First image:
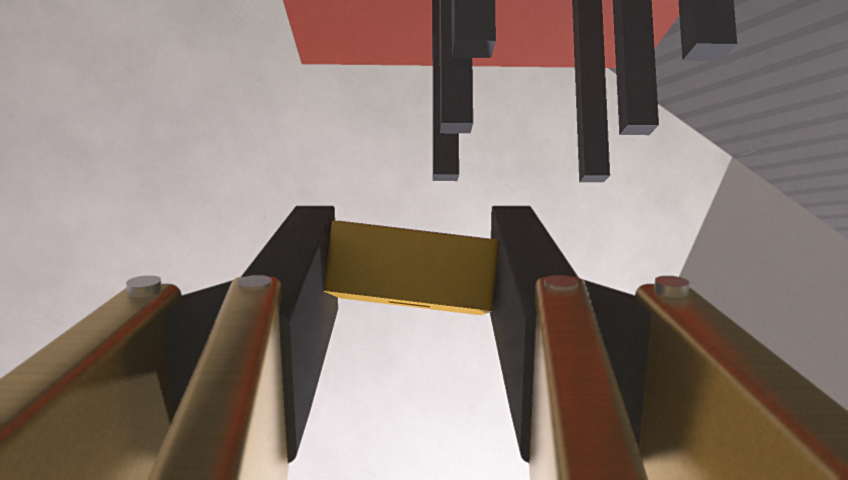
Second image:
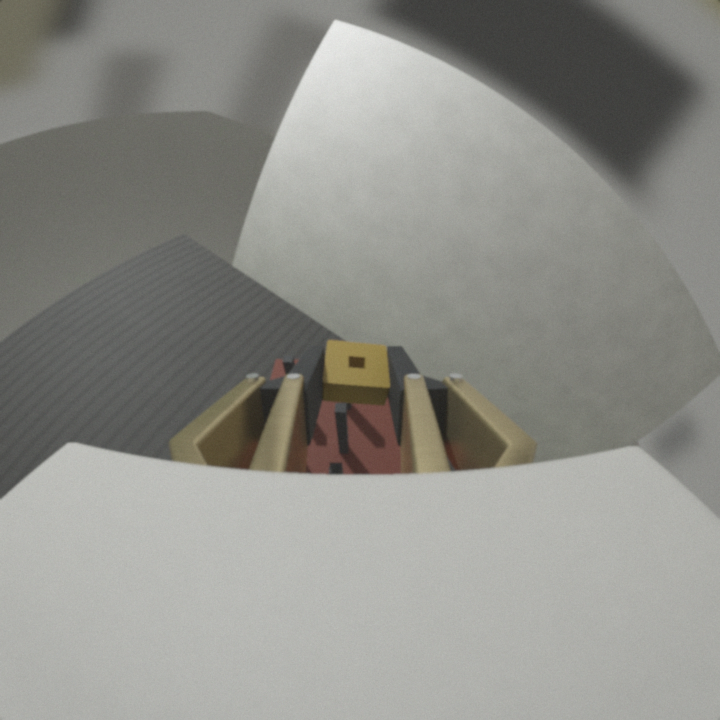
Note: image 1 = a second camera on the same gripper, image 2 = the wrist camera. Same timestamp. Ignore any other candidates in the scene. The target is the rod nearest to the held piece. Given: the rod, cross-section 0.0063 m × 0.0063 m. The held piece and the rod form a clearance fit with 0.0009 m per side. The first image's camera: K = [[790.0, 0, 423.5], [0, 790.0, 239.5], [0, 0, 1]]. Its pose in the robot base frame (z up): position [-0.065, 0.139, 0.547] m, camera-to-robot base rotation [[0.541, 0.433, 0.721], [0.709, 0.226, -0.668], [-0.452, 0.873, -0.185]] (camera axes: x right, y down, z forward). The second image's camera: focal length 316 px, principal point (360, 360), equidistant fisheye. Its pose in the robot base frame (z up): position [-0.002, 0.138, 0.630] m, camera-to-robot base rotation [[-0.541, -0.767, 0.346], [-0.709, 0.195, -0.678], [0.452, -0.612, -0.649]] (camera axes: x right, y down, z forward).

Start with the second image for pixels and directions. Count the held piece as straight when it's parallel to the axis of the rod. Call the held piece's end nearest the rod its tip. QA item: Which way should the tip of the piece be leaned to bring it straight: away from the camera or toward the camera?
The tip should be leaned 4° away from the camera.
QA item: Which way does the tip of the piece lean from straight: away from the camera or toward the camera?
The tip leans 4° toward the camera.
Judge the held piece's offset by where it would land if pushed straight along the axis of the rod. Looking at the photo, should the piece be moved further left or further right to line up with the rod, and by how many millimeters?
Further left, 8.0 mm
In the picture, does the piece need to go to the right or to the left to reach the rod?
It needs to go to the left.
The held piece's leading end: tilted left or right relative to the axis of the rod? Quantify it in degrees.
left, 7°
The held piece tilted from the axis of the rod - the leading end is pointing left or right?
left
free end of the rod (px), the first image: (456, 128)
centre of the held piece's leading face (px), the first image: (416, 239)
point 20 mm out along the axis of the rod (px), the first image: (457, 224)
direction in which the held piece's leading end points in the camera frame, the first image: [0.12, -0.99, 0.12]
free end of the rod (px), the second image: (340, 407)
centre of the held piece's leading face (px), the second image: (354, 381)
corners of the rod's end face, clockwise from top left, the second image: (335, 402), (346, 403), (345, 412), (334, 412)
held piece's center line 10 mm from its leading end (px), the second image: (356, 366)
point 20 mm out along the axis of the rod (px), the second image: (338, 384)
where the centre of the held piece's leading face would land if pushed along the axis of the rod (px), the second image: (354, 407)
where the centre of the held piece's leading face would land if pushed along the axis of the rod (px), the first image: (417, 128)
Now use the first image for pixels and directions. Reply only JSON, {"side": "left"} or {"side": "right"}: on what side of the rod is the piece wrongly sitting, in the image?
{"side": "left"}
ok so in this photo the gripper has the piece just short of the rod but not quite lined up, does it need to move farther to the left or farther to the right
farther to the right
